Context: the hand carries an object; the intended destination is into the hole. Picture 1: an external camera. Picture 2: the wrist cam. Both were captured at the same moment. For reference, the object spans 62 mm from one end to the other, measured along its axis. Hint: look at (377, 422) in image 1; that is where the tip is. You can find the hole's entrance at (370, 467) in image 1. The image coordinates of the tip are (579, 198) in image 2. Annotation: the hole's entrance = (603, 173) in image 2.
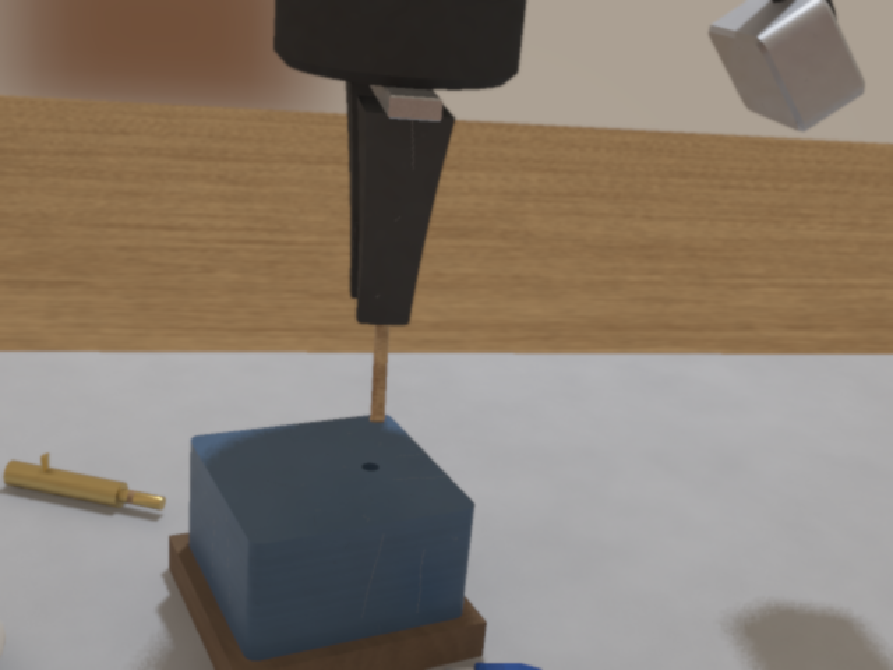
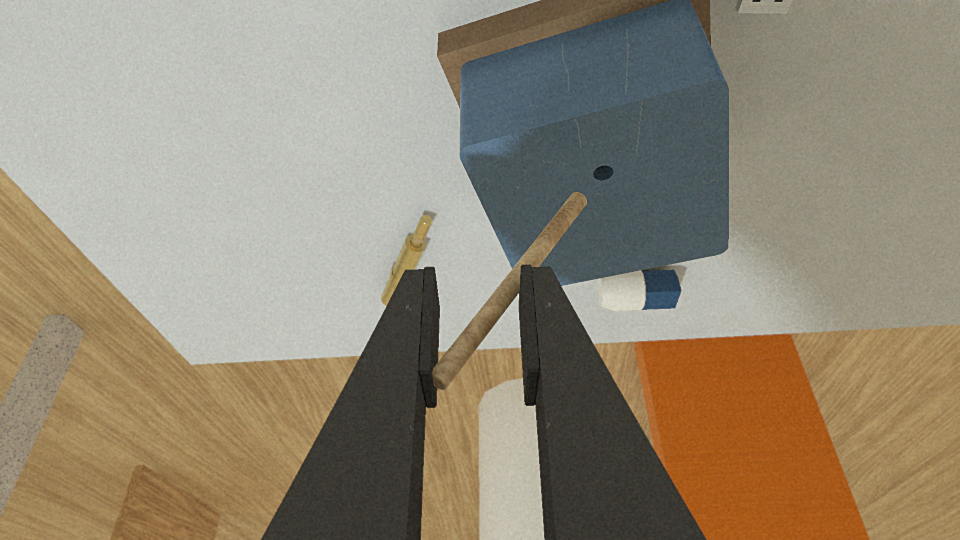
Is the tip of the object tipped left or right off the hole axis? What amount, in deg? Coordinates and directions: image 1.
right, 1°

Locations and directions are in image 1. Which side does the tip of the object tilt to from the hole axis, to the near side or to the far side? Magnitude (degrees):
near side, 33°

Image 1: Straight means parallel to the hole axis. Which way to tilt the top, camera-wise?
Toward the camera.

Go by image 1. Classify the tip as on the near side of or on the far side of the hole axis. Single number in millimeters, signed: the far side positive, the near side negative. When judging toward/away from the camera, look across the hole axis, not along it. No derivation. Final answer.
8

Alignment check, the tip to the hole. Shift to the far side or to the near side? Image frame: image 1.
near side
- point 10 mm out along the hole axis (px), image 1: (372, 437)
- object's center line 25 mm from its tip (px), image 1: (381, 341)
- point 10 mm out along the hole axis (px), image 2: (608, 200)
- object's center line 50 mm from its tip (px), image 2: (470, 339)
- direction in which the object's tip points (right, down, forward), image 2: [0.54, -0.64, 0.54]
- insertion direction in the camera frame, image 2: [-0.01, -0.79, 0.61]
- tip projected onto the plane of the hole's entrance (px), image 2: (574, 168)
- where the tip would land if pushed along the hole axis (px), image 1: (374, 455)
